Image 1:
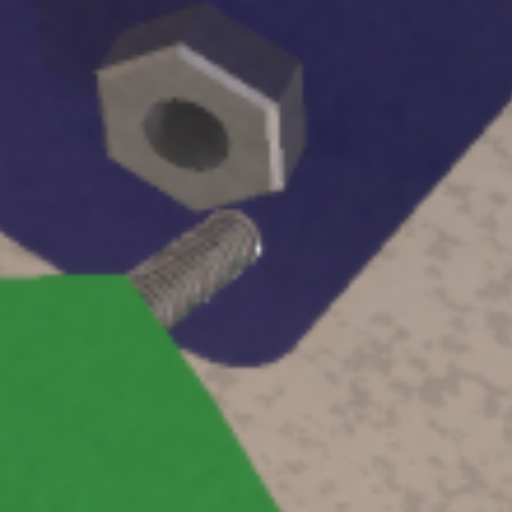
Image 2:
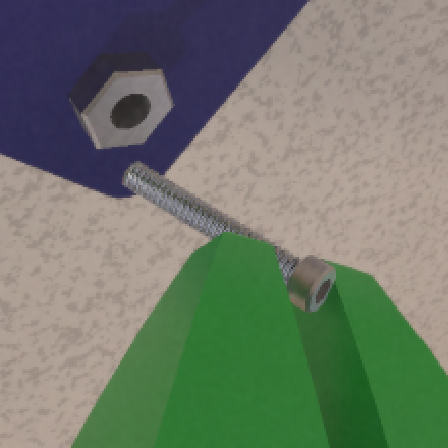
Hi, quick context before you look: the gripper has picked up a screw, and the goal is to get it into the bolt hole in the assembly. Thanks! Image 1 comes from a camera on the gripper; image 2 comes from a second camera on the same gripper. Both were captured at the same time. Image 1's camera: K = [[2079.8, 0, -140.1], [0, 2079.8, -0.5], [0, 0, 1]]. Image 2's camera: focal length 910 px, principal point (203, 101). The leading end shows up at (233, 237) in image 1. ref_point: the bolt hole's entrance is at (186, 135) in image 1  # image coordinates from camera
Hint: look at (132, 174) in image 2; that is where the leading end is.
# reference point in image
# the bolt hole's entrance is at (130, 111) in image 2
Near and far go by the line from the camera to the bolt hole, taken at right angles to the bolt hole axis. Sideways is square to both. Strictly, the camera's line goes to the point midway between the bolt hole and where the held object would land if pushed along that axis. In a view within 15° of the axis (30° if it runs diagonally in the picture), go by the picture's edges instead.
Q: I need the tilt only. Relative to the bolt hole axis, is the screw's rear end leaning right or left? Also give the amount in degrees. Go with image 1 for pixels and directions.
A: 14 degrees left
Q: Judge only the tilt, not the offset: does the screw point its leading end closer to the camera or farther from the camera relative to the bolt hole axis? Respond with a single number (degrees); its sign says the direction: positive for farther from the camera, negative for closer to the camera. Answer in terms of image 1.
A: +17
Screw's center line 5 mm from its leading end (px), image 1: (185, 273)
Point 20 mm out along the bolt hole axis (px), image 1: (21, 423)
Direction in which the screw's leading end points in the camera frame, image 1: [0.57, -0.24, 0.79]
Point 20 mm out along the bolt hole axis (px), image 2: (227, 239)
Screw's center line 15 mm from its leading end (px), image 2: (249, 246)
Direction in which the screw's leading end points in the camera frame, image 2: [-0.77, -0.41, 0.50]
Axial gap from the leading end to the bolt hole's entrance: 5.0 mm
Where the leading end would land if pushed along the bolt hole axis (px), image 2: (111, 145)
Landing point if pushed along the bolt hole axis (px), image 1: (267, 171)
